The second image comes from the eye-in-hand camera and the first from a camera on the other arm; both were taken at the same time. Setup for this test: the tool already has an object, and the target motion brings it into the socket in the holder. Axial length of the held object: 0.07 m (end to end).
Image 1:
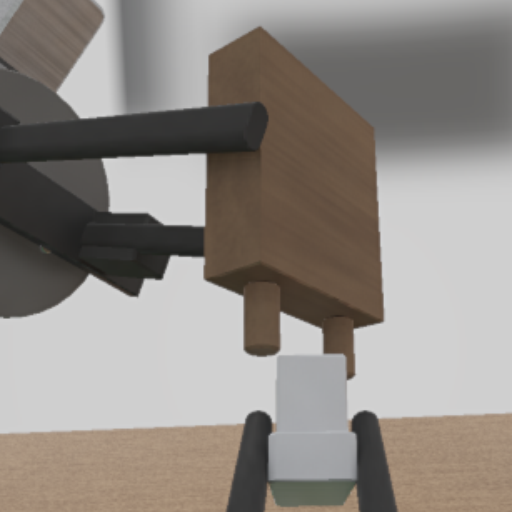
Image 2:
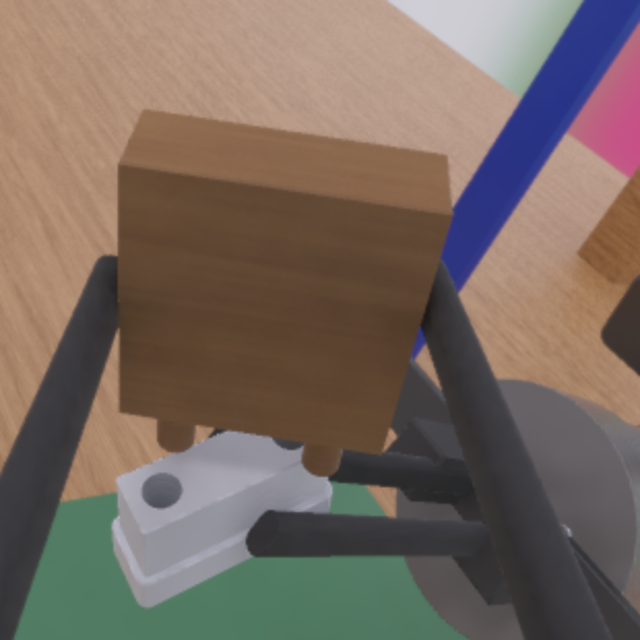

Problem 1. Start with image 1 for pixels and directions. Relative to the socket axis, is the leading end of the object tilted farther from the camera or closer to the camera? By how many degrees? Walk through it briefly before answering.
Leading end at (303, 366)
50 mm back along its center line: (299, 164)
If it were straight, that would be at (301, 168)
The difference has a component of 4.2 px closer to the camera
At about 2.33 px/mm, that's 4.2 / 2.33 = 1.8 mm
Its rear end leans asin(1.8 / 50) = 2° that way, so its leading end points farther from the camera
=> 2° farther
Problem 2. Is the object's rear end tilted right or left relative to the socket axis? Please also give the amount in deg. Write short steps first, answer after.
Leading end at (303, 366)
50 mm back along its center line: (299, 164)
If it were straight, that would be at (301, 168)
The difference has a component of 2.1 px left
At about 4.15 px/mm, that's 2.1 / 4.15 = 0.5 mm
Its rear end leans asin(0.5 / 50) = 1° that way, so its leading end points right
=> 1° left
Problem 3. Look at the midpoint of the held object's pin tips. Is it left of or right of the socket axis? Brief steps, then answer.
Leading end at (303, 366), socket at (309, 383)
Gap along the axis ≈ 2.9 mm
Pushed straight in, it lands at (303, 378)
Its miss has a component of 5.9 px left
Scale that way ≈ 4.52 px/mm
Offset = 5.9 / 4.52 = 1.3 mm
=> left
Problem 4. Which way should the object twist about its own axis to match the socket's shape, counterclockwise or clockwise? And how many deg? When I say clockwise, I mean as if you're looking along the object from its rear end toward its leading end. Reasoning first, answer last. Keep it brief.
Across its leading end, its midline runs from (290, 368) to (317, 363)
Matched to the socket, that would run from (287, 366) to (320, 365)
So it's rolled about 37° clockwise
=> 37° counterclockwise
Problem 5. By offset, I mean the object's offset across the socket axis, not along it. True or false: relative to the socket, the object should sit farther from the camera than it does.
True
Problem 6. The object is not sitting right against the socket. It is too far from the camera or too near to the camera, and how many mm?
Too near to the camera, by 3.5 mm.
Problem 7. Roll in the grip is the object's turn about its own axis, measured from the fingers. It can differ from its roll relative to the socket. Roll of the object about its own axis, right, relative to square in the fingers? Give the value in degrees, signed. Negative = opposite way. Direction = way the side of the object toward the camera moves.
-6
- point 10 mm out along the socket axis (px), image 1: (309, 340)
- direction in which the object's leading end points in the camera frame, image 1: [0.02, 0.96, -0.28]
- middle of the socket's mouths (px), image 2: (228, 461)
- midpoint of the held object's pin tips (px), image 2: (247, 450)
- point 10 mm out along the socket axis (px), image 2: (230, 429)
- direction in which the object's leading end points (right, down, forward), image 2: [-0.10, 0.79, 0.61]
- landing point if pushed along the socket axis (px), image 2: (246, 459)
